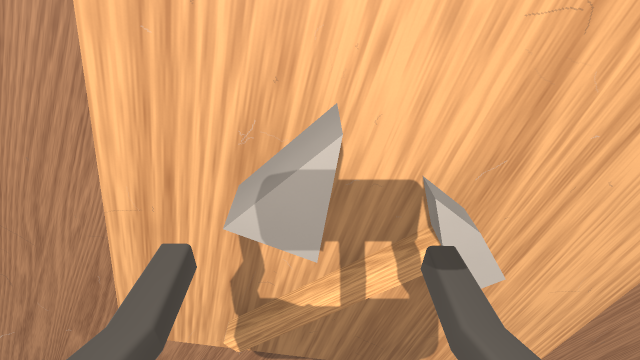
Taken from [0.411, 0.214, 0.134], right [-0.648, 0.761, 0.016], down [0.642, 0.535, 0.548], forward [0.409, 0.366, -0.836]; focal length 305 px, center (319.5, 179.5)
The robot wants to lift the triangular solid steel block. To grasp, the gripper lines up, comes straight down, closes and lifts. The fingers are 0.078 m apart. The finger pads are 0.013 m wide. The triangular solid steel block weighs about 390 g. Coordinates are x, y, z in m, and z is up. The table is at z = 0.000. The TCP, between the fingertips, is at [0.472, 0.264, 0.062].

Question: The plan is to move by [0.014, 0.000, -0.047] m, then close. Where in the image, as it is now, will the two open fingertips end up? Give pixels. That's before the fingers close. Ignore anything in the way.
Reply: [212, 198] and [372, 200]

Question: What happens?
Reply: It's held firmly, and lifts cleanly.

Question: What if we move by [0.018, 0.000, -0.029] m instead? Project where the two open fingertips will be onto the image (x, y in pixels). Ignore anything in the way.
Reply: [196, 227] and [372, 229]

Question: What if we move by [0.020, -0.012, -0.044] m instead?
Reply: [180, 197] and [346, 199]

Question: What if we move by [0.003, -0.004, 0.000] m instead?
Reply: [179, 257] and [409, 259]

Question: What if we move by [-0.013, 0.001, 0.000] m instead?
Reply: [215, 237] and [455, 239]

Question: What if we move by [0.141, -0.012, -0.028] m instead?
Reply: [75, 341] and [209, 341]
